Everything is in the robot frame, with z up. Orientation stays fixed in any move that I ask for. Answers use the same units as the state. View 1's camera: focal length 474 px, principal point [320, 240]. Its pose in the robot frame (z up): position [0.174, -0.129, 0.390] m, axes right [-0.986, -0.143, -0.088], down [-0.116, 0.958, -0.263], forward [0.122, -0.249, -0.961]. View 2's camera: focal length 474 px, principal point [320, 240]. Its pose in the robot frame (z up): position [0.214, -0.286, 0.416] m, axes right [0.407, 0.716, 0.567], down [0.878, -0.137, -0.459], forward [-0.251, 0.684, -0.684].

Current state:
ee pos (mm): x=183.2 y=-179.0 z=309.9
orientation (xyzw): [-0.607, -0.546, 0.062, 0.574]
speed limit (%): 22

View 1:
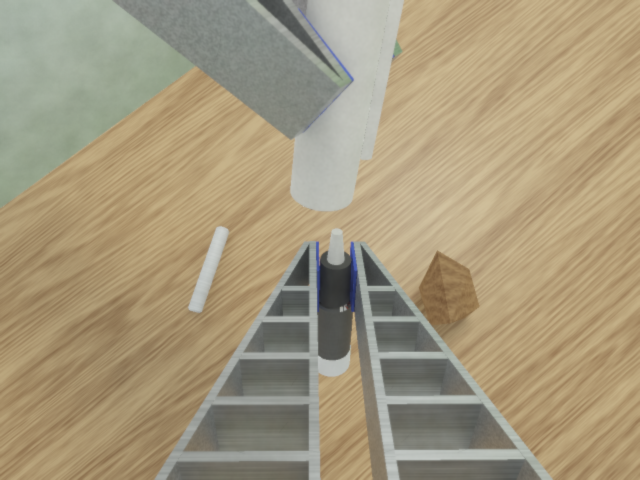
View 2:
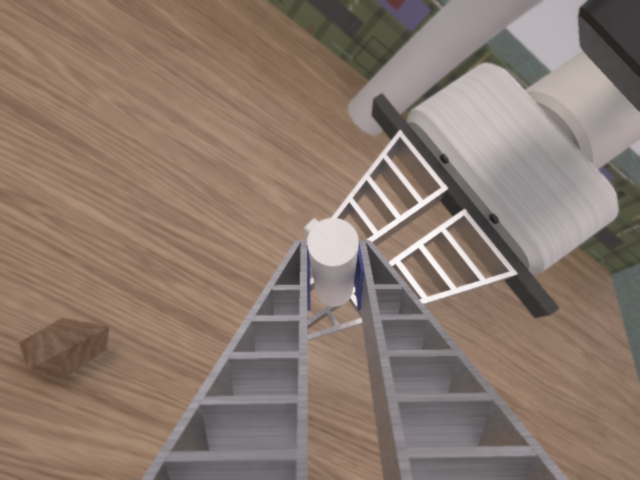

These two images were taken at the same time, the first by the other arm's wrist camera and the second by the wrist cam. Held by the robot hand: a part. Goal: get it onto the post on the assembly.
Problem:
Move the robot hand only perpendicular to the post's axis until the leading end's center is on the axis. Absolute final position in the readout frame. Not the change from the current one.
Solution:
x=181.5 y=-194.4 z=298.3
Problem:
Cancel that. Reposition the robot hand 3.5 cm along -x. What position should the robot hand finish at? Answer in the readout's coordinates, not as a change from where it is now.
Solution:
x=148.2 y=-179.0 z=309.9
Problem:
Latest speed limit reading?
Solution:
22%
